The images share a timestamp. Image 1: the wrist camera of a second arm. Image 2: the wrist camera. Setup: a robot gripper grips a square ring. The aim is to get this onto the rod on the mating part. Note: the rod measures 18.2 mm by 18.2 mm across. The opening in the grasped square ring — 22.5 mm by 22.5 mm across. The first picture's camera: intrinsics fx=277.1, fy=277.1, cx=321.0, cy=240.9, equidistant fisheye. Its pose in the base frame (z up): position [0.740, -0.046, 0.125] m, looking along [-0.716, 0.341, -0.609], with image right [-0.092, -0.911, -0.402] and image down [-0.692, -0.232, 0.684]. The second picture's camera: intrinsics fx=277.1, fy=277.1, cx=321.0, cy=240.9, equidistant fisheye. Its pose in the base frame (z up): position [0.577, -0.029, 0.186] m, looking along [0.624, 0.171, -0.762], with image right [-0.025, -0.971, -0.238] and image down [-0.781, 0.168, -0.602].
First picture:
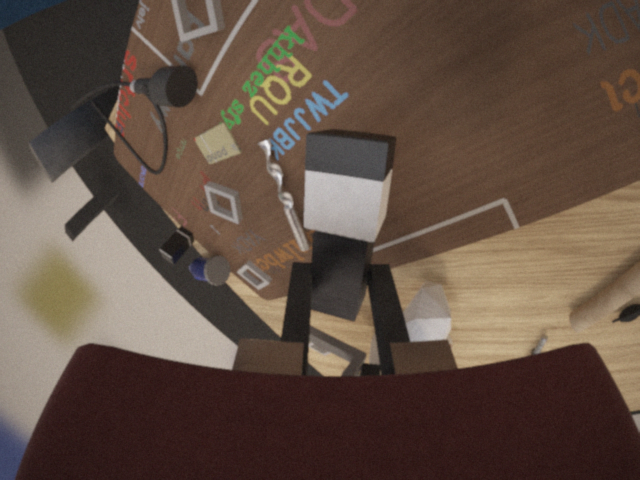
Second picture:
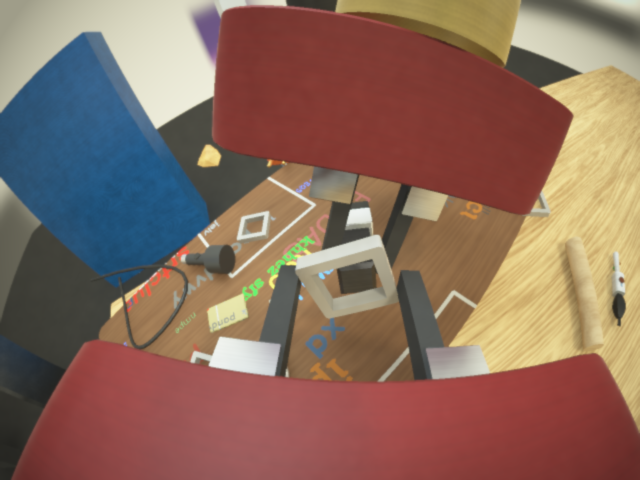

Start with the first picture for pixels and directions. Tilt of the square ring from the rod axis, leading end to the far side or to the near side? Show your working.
Leading end at [316, 363]
10 mm back along its center line: [316, 374]
If it were straight, that would be at [315, 377]
The difference has a component of 2.4 px to the far side
At about 1.84 px/mm, that's 2.4 / 1.84 = 1.3 mm
Its rear end leans asin(1.3 / 10) = 7° that way, so its leading end points to the near side
Final answer: Near side
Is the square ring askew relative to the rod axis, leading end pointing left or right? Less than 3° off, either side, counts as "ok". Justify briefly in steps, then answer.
Leading end at [316, 363]
10 mm back along its center line: [316, 374]
If it were straight, that would be at [315, 377]
The difference has a component of 1.0 px right
At about 2.33 px/mm, that's 1.0 / 2.33 = 0.4 mm
Its rear end leans asin(0.4 / 10) = 2° that way, so its leading end points left
Final answer: ok
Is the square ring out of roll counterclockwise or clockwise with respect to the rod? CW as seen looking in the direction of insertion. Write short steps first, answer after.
Across its leading end, its midline runs from [285, 345] to [349, 381]
Matched to the rod, that would run from [281, 351] to [353, 374]
So it's rolled about 12° counterclockwise
Final answer: Counterclockwise
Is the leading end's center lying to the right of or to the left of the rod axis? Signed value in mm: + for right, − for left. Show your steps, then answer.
Leading end at [316, 363], rod at [338, 305]
Gap along the axis ≈ 17.9 mm
Pushed straight on, it lands at [318, 333]
Its miss has a component of 17.5 px left
Scale that way ≈ 2.61 px/mm
Offset = 17.5 / 2.61 = 6.7 mm
Final answer: -6.7
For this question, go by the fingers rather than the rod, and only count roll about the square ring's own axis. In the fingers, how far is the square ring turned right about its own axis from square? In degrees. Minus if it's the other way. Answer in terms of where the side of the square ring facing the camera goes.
-23
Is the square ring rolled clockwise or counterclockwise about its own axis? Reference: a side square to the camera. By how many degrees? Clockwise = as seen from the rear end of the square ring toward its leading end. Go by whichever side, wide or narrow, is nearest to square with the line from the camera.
Counterclockwise, 35°
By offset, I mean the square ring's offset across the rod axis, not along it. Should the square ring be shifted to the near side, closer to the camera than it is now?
No
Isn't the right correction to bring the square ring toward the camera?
No
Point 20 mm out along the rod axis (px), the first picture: [334, 338]
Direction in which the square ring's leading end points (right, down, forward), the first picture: [0.00, -0.82, -0.57]
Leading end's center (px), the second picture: [350, 275]
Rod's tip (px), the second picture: [357, 281]
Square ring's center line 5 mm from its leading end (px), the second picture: [350, 284]
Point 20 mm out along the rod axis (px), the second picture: [359, 311]
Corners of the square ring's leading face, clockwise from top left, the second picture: [295, 257], [379, 233], [397, 289], [327, 307]
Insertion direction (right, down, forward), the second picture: [0.06, -0.52, 0.85]
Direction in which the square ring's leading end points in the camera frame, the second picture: [0.03, -0.63, 0.77]
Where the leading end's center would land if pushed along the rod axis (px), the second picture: [349, 249]
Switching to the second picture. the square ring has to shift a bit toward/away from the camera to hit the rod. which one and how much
away, 18.2 mm
